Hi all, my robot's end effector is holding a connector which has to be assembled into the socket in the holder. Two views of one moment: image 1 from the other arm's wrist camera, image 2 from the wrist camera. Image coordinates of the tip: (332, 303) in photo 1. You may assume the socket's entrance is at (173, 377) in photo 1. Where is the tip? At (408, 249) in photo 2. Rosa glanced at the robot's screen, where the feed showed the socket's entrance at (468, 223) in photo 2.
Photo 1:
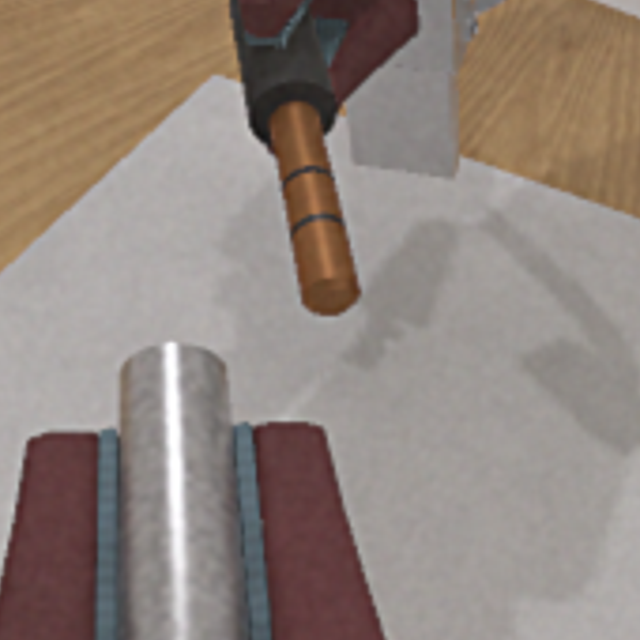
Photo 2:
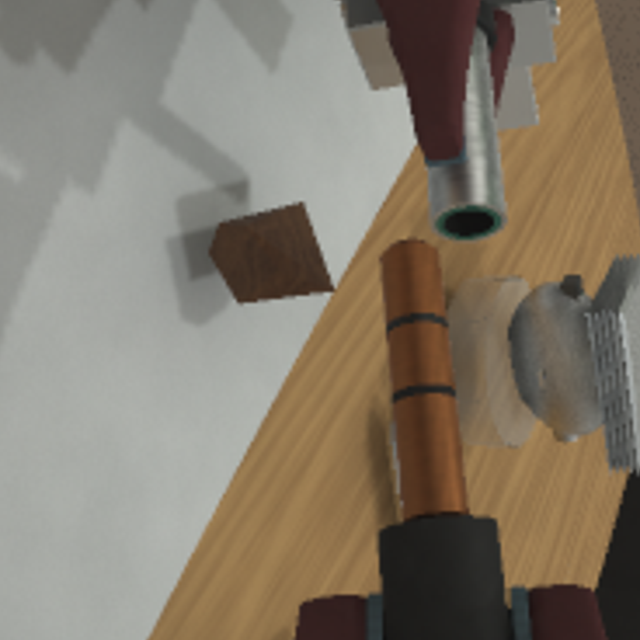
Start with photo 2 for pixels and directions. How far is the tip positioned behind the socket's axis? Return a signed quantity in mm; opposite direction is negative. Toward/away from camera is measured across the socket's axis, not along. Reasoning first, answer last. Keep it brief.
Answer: Photo 2: tip at (408, 249), socket at (468, 223)
Photo 1: tip at (332, 303), socket at (173, 377)
Let g be the gap along the axis, d the offset away from photo 2's camera, and s the offset to the right in photo 2
s ≈ -7.2 mm
In photo 2 it looks 2.3 mm out along the axis: 0.86 g + 0.5 d + 0.02 s = 2.3
In photo 1 it looks 16.8 mm across the axis (right is positive): -0.99 d - 0.16 s = 16.8
Solving: g = 12.0 mm, d = -15.8 mm
Answer: -15.8
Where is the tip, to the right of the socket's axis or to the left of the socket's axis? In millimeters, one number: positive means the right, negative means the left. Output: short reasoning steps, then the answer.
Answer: Tip at (408, 249), socket at (468, 223)
Gap along the axis ≈ 12.0 mm
Pushed straight in, it lands at (404, 156)
Its miss has a component of 59.4 px to the left
Scale that way ≈ 8.28 px/mm
Offset = 59.4 / 8.28 = 7.2 mm
Answer: -7.2
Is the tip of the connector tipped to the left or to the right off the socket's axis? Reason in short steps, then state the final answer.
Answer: Tip at (408, 249)
30 mm back along its center line: (437, 528)
If it were straight, that would be at (420, 530)
The difference has a component of 17.0 px to the right
At about 10.58 px/mm, that's 17.0 / 10.58 = 1.6 mm
Its tail end leans asin(1.6 / 30) = 3° that way, so its tip points to the left
Answer: left
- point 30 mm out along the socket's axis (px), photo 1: (164, 165)
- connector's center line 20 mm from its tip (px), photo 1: (305, 171)
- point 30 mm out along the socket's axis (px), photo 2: (485, 449)
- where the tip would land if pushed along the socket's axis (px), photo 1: (350, 396)
